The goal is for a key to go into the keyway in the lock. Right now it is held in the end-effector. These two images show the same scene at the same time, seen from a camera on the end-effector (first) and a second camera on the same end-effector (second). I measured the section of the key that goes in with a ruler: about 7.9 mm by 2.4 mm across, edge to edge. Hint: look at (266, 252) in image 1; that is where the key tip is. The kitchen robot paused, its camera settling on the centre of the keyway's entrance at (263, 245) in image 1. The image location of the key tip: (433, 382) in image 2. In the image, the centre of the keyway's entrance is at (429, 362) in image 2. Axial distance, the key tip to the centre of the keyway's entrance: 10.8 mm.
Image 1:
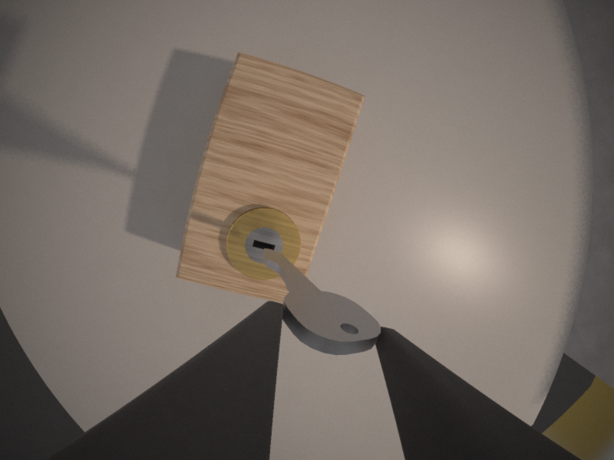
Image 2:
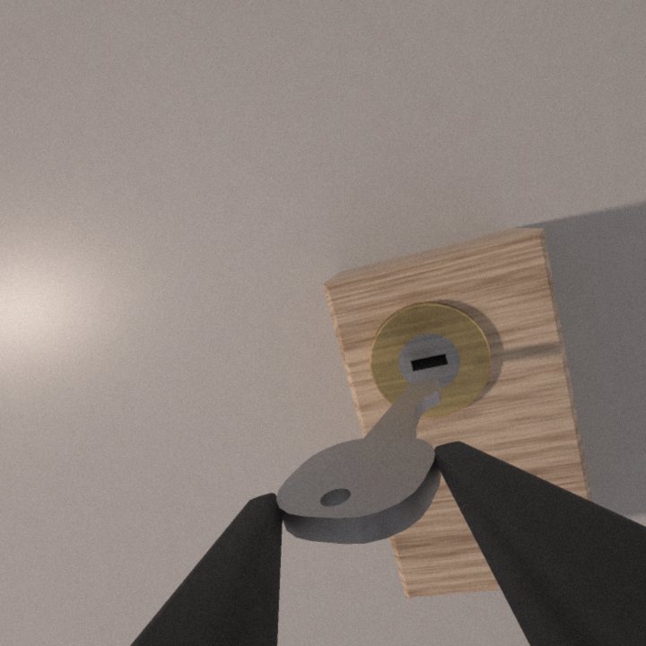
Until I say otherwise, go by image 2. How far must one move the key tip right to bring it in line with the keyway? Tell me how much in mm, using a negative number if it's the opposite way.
0
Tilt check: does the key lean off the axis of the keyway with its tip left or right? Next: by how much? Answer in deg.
right, 19 degrees
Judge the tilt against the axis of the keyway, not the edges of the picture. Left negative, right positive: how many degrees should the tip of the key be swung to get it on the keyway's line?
-19°
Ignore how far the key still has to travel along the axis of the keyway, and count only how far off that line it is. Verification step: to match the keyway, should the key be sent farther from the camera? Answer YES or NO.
NO
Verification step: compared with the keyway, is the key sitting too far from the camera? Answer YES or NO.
YES
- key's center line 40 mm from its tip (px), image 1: (333, 321)
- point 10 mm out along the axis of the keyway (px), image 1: (265, 254)
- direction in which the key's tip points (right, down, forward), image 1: [-0.48, -0.33, 0.82]
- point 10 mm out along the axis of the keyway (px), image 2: (431, 376)
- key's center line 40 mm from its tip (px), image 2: (355, 487)
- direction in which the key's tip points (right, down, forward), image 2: [0.47, -0.26, 0.84]
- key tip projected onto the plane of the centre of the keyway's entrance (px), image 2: (430, 367)
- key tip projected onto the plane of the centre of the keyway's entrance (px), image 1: (264, 242)
